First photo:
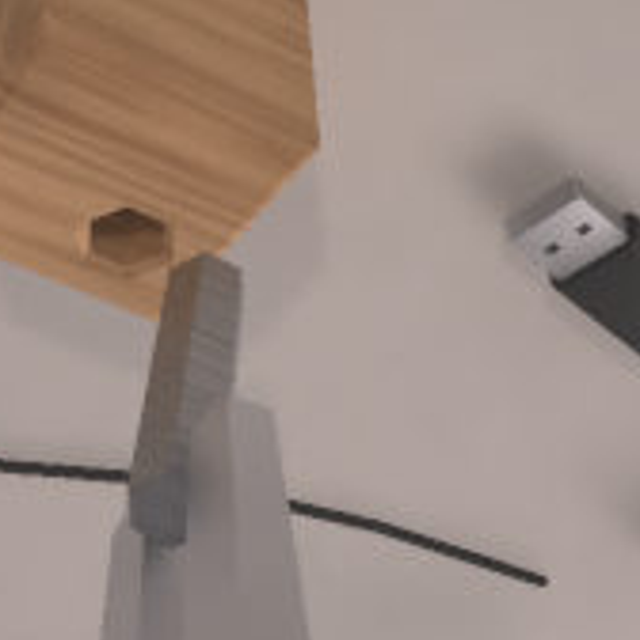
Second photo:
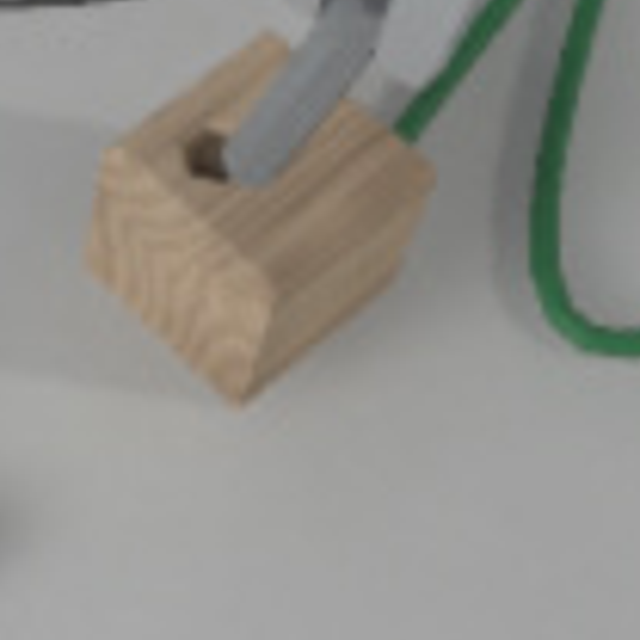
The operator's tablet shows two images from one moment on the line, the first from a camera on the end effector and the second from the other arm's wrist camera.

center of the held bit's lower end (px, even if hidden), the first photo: (206, 284)
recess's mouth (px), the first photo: (125, 243)
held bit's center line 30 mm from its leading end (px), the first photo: (181, 454)
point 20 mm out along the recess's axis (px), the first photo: (120, 375)
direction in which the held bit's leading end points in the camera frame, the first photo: [0.10, -0.53, 0.84]
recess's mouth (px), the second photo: (215, 151)
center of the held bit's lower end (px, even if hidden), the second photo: (248, 166)
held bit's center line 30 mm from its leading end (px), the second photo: (349, 34)
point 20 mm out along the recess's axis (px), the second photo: (237, 67)
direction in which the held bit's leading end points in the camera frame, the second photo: [-0.26, 0.49, 0.84]
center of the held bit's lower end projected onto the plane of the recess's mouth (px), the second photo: (236, 211)
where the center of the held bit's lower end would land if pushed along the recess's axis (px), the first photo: (205, 212)

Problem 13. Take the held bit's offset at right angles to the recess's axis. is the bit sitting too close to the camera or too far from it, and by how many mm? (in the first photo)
too close to the camera, 5.2 mm

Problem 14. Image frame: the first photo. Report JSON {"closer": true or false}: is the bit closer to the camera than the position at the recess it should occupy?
{"closer": true}

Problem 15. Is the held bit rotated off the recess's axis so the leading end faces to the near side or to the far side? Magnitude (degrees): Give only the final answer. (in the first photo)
far side, 15°

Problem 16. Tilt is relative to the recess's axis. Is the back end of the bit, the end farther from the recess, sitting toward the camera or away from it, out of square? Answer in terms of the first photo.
Toward the camera

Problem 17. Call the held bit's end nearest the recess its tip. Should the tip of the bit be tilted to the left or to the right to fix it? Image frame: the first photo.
The tip should be tilted to the left.

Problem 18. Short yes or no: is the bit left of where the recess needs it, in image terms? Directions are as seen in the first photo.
No

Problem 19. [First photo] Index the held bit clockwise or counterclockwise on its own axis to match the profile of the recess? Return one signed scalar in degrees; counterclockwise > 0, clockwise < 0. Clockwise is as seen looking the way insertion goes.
-5

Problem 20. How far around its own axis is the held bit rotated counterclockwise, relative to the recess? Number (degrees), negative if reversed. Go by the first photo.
5

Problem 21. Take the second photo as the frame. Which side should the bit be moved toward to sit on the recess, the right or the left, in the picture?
left

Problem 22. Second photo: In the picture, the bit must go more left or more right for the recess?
More left
